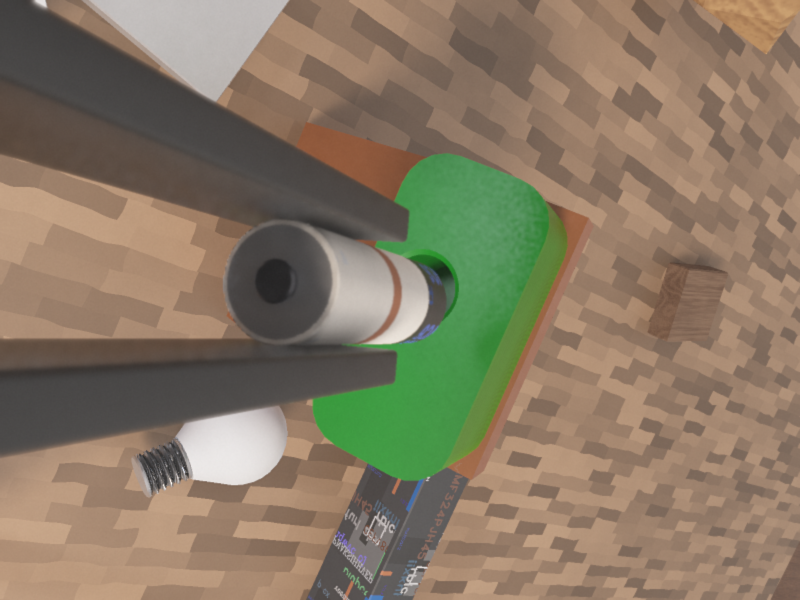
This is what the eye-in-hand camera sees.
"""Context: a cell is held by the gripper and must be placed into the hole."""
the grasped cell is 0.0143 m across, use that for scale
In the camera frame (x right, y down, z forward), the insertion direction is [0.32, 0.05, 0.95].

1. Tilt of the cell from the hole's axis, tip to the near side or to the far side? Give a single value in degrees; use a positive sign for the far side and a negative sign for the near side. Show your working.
If it were straight, the cell would be seen about 18° from end-on
It's seen about 17° from end-on
Its tail end leans 18 - 17 = 1° to the near side, so its tip points to the far side
So: 1
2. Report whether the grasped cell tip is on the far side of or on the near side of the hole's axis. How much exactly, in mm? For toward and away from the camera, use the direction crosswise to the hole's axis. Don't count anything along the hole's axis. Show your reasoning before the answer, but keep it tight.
Tip at (406, 301), hole at (420, 288)
Gap along the axis ≈ 54.6 mm
Pushed straight in, it lands at (477, 313)
Its miss has a component of 60.7 px to the near side
Scale that way ≈ 3.99 px/mm
Offset = 60.7 / 3.99 = 15.2 mm
So: 15.2 mm to the near side
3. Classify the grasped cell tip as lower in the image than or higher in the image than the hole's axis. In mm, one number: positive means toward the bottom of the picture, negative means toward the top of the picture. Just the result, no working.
3.2
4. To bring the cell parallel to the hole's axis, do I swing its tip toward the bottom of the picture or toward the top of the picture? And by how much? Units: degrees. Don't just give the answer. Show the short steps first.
Tip at (406, 301)
50 mm back along its center line: (278, 281)
If it were straight, that would be at (268, 279)
The difference has a component of 0.4 px toward the bottom of the picture
At about 8.99 px/mm, that's 0.4 / 8.99 = 0.0 mm
Its tail end leans asin(0.0 / 50) = 0° that way
So: 0 deg
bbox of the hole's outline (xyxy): [387, 253, 453, 323]
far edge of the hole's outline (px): (388, 282)
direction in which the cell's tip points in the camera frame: [0.29, 0.05, 0.95]
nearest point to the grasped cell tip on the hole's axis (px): (331, 268)
